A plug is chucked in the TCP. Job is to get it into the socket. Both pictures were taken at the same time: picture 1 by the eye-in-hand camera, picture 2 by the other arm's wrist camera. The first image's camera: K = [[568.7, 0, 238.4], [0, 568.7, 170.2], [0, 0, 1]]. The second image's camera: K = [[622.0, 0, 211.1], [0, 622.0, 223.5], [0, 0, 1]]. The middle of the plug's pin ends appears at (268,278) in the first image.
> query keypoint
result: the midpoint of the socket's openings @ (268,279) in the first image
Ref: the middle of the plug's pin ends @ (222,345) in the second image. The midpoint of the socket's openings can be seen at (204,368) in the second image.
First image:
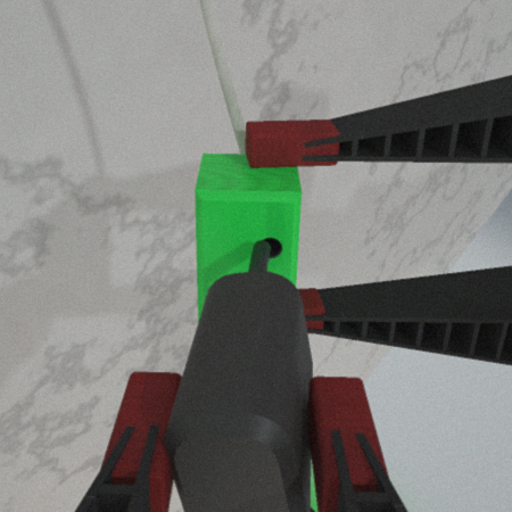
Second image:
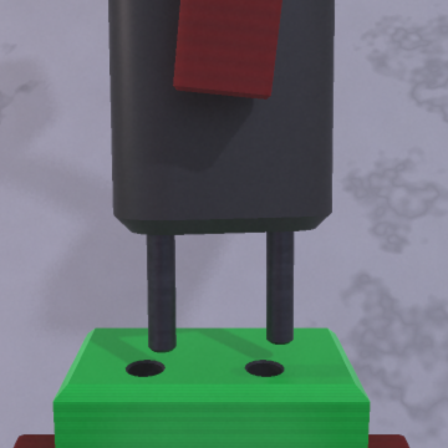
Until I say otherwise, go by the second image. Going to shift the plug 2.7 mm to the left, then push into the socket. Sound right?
No. Tilt the plug's rear end 6.0 degrees toward the viewer, pivoting on its tip. Twist it 11.2 degrees clockwise, as seen from its rear end. Then make that move, and push it straight in.

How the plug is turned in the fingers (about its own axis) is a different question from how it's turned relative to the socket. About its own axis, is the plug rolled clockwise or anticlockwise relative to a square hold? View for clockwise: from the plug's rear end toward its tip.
anticlockwise

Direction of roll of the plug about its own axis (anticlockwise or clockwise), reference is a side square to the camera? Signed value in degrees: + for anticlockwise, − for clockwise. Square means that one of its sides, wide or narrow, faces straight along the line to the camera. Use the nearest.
12.1
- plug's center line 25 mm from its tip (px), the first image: (258,346)
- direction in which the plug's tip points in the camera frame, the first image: [0.13, -0.41, 0.90]
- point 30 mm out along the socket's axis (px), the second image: (204,181)
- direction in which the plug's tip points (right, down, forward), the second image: [0.01, 0.99, 0.10]
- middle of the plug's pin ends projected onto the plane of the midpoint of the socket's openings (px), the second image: (222,367)
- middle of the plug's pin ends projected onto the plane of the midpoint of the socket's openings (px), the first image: (268,270)

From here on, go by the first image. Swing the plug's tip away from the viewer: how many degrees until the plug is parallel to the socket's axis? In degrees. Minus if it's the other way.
0.0
